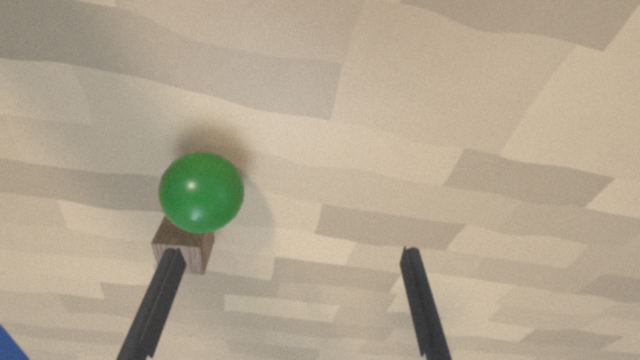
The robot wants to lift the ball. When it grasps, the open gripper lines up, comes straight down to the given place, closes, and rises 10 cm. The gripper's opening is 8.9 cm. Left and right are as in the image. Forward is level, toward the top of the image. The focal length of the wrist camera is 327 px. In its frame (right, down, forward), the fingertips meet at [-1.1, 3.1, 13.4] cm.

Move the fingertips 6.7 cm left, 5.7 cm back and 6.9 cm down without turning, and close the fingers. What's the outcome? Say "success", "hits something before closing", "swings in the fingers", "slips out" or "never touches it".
slips out

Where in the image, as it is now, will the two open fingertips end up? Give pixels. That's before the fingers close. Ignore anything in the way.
[139, 225] and [270, 225]

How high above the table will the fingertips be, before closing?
3.7 cm

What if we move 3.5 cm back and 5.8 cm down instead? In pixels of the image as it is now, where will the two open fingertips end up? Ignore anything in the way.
[228, 213] and [373, 213]

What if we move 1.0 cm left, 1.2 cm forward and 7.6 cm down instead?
[202, 132] and [359, 132]

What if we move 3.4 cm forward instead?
[156, 194] and [417, 193]

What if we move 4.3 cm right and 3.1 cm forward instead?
[284, 200] and [538, 200]
